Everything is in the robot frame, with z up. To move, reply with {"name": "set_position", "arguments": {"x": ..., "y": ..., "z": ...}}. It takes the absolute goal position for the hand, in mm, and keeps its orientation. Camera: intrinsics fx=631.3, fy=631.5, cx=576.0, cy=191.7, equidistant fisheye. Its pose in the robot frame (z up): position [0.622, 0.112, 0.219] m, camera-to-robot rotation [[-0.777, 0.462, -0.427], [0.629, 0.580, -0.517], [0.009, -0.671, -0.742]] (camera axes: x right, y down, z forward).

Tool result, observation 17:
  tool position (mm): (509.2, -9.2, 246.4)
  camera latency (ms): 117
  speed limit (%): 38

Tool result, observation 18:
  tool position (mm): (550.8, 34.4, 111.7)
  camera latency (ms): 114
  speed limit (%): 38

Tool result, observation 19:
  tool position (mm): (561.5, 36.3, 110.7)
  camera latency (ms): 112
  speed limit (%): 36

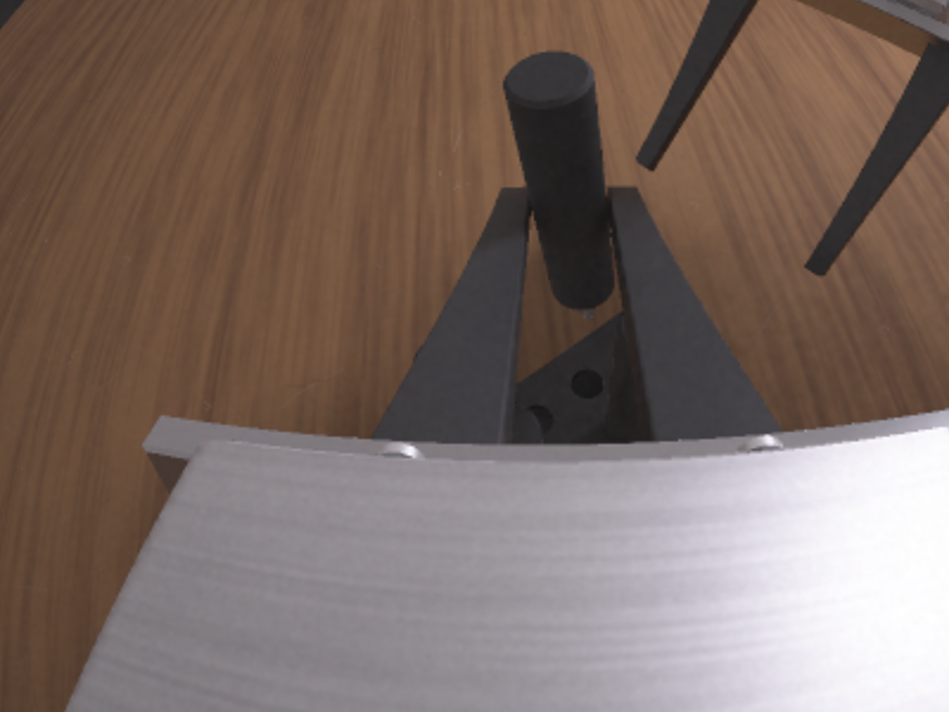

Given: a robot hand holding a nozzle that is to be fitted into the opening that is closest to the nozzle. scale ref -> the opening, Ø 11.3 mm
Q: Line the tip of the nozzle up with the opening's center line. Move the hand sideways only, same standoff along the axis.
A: {"name": "set_position", "arguments": {"x": 562.0, "y": 37.9, "z": 110.7}}
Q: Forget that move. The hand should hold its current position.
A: {"name": "set_position", "arguments": {"x": 561.5, "y": 36.3, "z": 110.7}}
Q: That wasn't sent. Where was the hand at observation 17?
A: (509.2, -9.2, 246.4)
